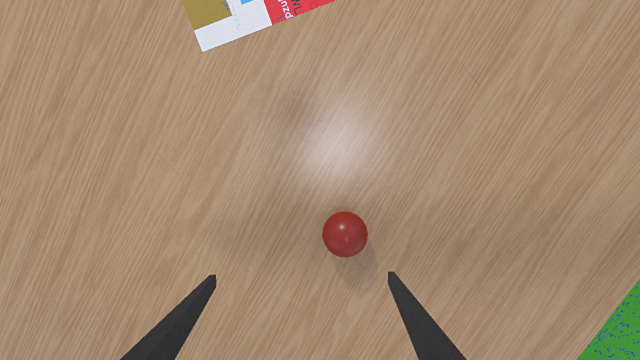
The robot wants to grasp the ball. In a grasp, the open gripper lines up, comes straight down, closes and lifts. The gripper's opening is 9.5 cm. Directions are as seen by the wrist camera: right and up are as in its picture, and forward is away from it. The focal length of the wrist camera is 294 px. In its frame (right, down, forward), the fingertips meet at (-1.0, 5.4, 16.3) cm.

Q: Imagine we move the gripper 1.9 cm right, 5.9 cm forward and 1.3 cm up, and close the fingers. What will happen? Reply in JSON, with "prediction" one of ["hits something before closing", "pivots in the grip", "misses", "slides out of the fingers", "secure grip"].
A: {"prediction": "secure grip"}

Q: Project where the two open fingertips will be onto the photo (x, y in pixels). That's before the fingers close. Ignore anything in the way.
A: (269, 236) and (394, 234)

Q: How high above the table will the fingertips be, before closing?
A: 1.2 cm

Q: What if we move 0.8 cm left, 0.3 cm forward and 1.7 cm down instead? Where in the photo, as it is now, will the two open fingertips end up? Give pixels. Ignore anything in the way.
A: (204, 307) and (372, 304)

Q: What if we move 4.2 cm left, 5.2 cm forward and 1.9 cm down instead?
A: (183, 282) and (313, 279)
